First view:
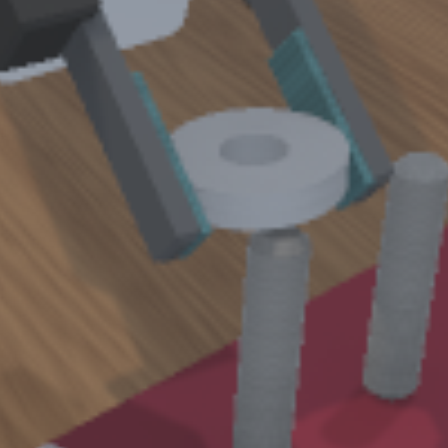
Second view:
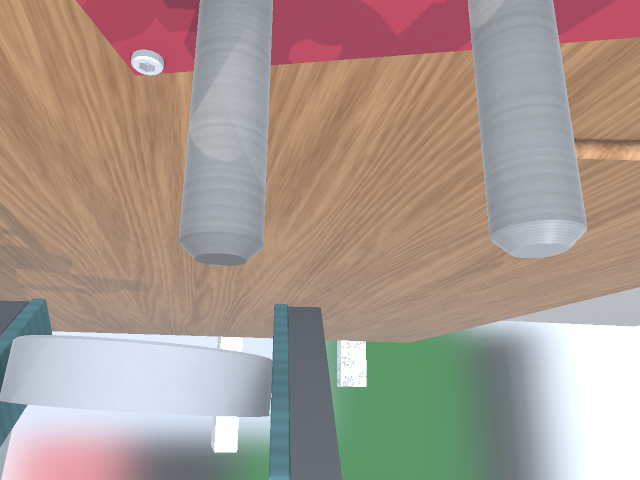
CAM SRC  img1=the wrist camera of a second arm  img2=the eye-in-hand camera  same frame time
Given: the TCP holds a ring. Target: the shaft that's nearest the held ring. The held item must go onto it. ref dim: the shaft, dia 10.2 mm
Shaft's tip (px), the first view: [280, 230]
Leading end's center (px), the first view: [253, 185]
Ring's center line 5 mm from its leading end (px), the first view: [253, 156]
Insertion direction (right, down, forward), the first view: [0.06, 0.81, 0.59]
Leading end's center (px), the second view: [152, 351]
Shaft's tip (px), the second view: [220, 260]
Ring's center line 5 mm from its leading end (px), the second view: [145, 395]
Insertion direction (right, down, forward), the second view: [0.01, -0.96, 0.29]
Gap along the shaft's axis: 11 mm
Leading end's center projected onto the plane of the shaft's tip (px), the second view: [161, 261]
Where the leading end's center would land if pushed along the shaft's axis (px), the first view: [248, 246]
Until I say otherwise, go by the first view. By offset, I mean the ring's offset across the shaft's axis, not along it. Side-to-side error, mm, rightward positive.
-5 mm
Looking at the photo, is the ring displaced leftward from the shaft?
Yes
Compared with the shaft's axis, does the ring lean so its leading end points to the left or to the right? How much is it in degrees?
3° right
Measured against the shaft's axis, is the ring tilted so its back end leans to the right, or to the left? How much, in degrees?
3° left
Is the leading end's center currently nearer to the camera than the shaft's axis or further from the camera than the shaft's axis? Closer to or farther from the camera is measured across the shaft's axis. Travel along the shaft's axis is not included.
Nearer
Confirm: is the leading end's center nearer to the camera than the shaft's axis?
Yes
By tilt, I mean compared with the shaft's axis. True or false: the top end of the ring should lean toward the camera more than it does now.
False
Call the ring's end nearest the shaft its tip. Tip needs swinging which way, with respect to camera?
Toward the camera.
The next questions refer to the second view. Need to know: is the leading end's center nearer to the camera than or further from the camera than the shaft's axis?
Further
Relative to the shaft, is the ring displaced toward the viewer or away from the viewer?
Away from the viewer
